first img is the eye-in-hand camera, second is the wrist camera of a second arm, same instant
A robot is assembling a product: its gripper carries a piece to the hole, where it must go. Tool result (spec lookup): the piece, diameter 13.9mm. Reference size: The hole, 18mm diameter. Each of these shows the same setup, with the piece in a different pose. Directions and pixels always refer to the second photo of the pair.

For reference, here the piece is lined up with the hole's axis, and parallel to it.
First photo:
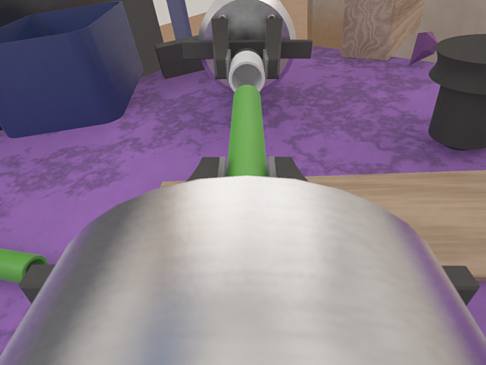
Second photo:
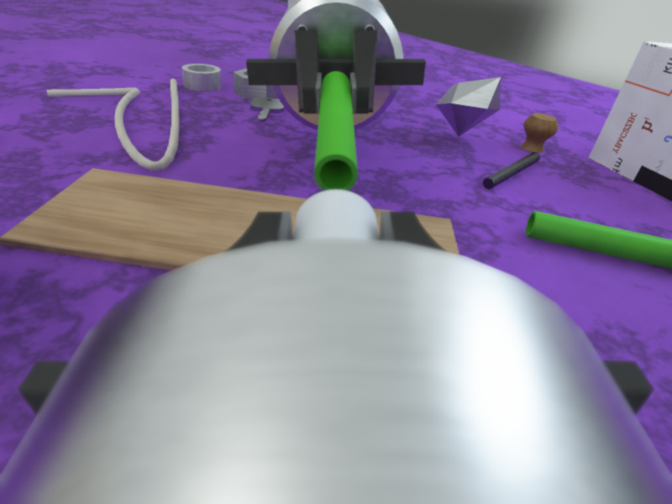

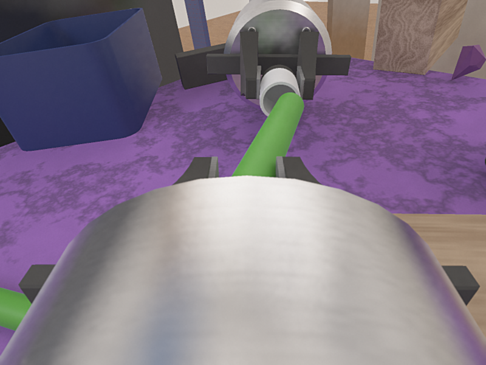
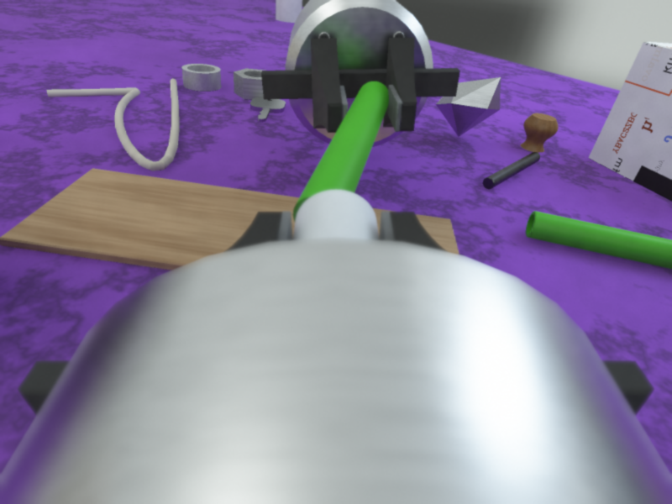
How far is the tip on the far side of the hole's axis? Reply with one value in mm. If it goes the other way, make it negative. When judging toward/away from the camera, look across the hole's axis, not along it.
1
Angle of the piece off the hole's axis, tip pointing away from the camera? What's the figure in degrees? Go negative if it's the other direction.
3
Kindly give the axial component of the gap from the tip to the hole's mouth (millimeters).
4 mm

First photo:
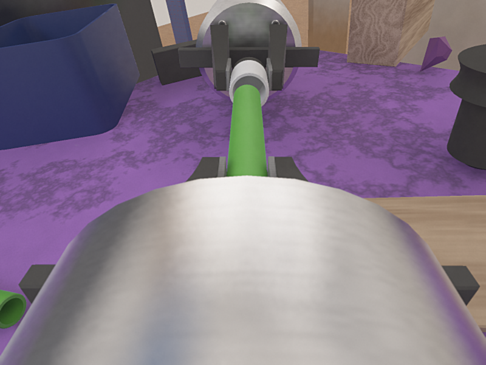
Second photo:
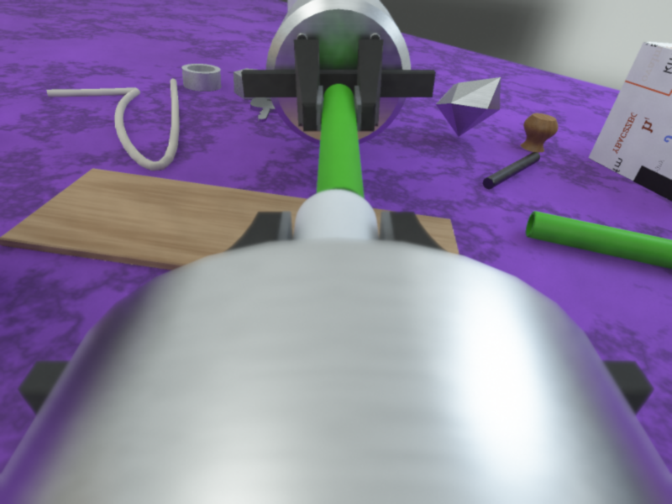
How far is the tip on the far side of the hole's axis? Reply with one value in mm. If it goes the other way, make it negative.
0
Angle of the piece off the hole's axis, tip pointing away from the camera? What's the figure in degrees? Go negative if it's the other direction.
0
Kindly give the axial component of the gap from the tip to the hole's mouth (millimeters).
8 mm

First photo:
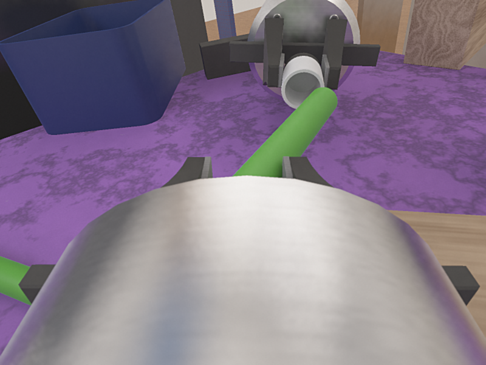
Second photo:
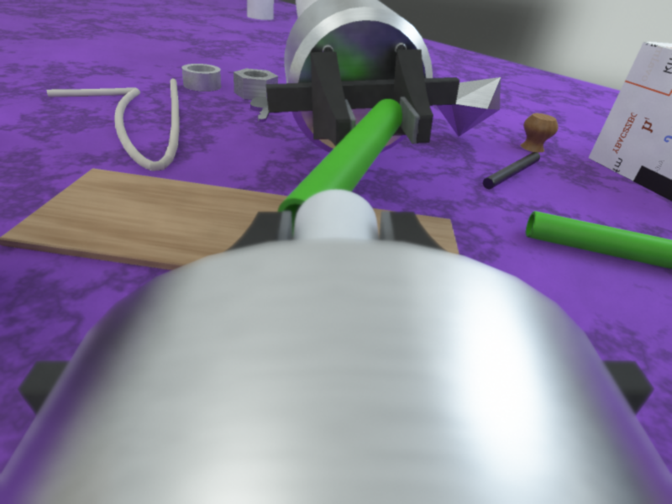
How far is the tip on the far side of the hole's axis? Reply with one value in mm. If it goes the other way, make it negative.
4
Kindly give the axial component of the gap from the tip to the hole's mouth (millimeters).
6 mm

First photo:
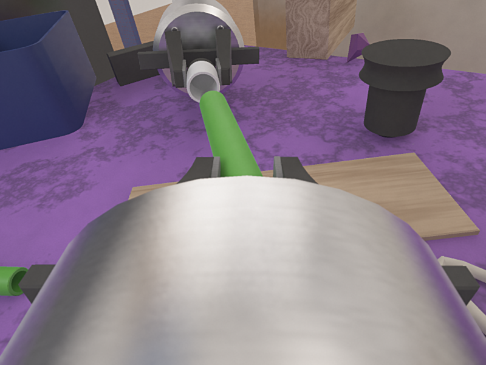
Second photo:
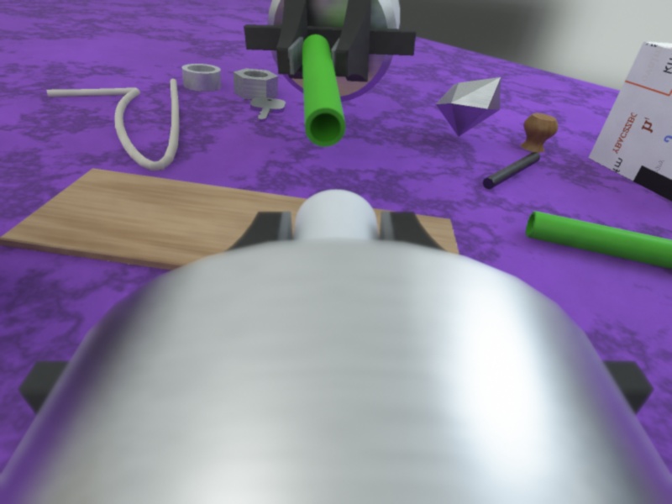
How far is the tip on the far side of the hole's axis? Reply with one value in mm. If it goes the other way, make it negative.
-8
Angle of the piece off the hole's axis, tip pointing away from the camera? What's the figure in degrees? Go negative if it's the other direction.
3
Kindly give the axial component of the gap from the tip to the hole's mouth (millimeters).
47 mm
